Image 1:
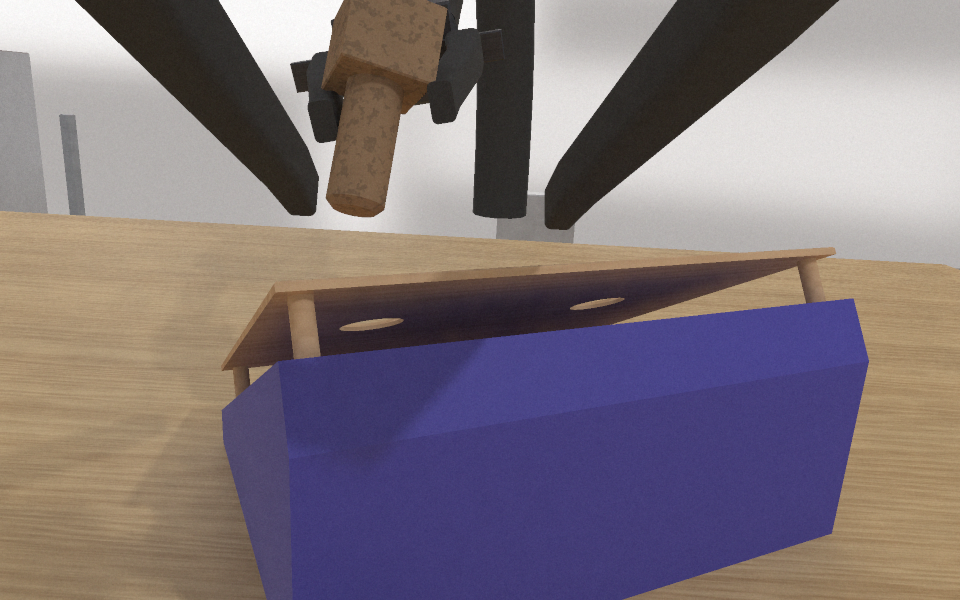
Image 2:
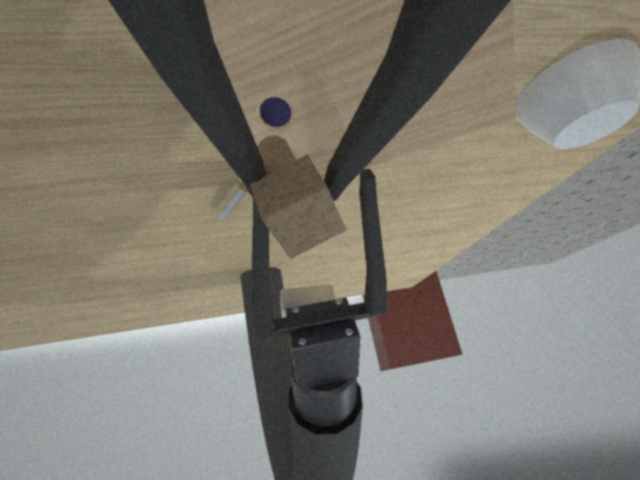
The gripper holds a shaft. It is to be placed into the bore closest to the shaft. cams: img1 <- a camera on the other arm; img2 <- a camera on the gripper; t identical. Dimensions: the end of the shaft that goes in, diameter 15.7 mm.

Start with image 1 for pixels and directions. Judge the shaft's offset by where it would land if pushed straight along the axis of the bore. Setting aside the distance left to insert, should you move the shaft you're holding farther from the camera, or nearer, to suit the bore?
Farther
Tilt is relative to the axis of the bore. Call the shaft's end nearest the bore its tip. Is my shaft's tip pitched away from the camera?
Yes.
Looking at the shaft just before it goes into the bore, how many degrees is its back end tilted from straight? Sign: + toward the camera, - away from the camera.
+2.8°
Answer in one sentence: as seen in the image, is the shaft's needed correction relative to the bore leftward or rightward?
Its needed correction is rightward.
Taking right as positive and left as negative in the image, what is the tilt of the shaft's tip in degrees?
-17.0°
